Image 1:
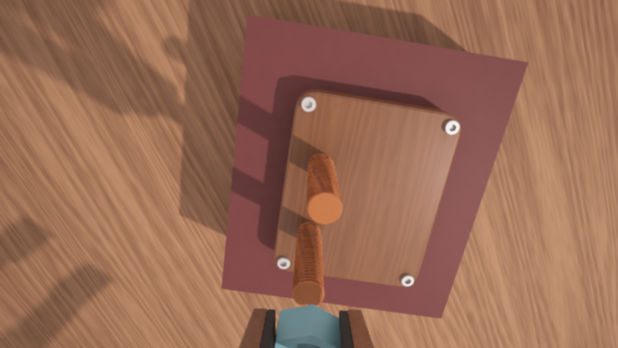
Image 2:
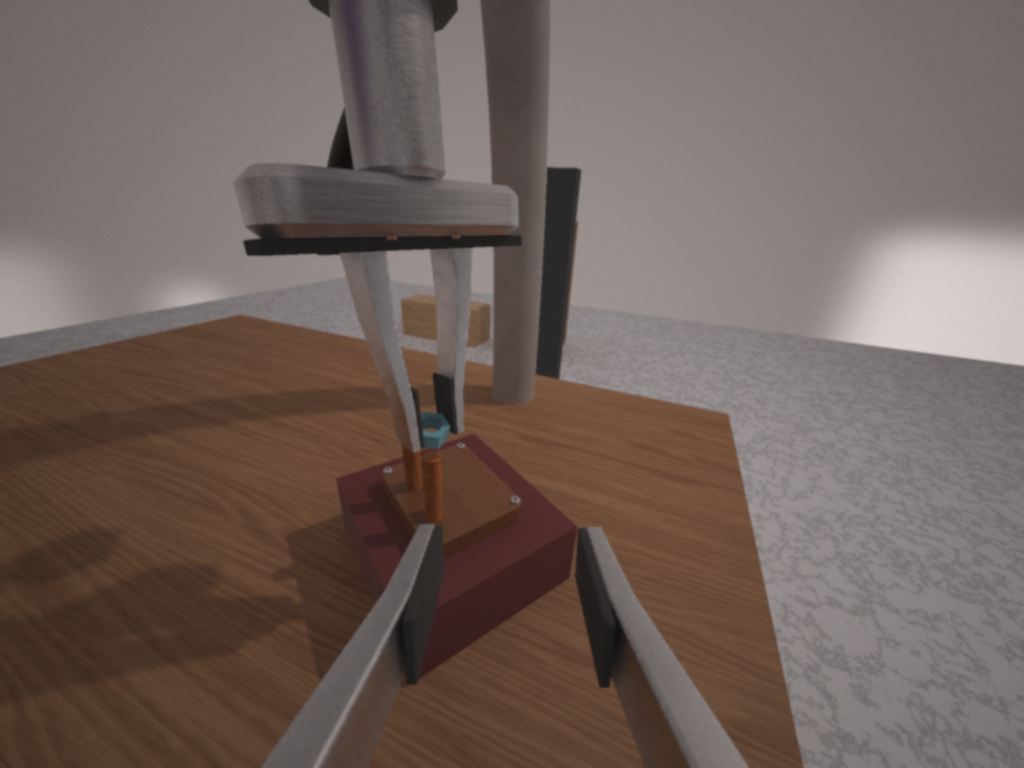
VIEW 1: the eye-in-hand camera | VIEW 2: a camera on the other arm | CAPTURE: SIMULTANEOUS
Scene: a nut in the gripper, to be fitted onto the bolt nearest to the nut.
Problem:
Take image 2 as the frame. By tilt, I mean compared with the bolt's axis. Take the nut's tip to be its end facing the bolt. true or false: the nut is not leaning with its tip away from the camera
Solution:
false
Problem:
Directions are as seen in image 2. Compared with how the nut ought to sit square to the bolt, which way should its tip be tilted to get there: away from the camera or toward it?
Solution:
Toward it
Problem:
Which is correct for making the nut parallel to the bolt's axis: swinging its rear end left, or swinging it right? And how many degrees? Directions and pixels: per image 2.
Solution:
left, 6 degrees
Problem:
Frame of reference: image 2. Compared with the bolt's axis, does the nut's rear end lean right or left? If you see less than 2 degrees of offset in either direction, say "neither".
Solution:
right
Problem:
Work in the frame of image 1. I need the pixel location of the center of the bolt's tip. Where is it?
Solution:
(308, 295)
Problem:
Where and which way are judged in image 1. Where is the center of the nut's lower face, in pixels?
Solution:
(307, 323)
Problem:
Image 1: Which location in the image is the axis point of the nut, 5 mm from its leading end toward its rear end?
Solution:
(306, 338)
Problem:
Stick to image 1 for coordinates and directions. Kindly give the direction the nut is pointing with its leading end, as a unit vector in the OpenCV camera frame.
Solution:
[0.05, -0.58, 0.81]
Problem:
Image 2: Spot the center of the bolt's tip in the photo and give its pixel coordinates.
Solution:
(430, 456)
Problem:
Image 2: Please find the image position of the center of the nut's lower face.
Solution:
(429, 436)
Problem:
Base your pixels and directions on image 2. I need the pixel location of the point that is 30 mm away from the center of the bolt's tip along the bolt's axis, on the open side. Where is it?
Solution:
(428, 413)
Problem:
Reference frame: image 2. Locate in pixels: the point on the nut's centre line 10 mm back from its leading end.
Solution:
(430, 424)
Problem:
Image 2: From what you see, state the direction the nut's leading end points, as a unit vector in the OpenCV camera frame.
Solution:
[-0.21, 0.76, 0.62]
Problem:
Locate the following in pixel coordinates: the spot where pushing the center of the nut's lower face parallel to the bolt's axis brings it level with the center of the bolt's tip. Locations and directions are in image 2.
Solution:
(430, 456)
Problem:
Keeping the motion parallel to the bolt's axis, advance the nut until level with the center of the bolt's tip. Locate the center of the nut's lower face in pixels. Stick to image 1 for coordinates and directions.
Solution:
(308, 294)
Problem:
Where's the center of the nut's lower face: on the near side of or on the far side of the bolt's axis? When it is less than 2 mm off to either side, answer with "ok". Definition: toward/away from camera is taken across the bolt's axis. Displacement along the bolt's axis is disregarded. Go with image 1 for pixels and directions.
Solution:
ok
